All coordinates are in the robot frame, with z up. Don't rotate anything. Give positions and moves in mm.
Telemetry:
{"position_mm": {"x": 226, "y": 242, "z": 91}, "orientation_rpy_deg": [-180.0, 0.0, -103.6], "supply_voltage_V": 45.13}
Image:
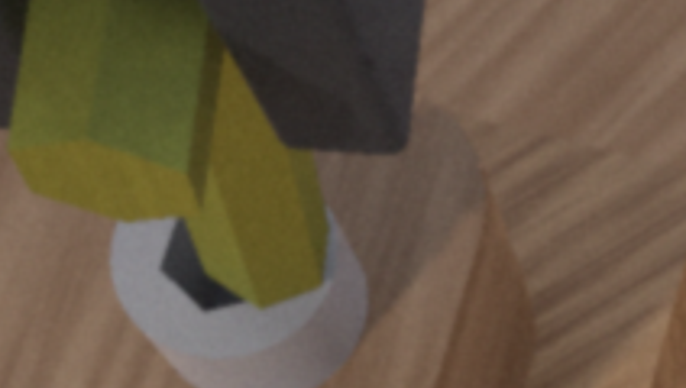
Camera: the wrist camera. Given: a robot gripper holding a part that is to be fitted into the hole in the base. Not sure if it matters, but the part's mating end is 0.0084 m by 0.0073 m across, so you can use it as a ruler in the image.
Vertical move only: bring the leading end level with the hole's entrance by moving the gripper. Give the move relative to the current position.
{"x": 0, "y": 0, "z": -2}

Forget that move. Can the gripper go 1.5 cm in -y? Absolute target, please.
{"x": 226, "y": 227, "z": 91}

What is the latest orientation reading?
[-180.0, 0.0, -103.6]
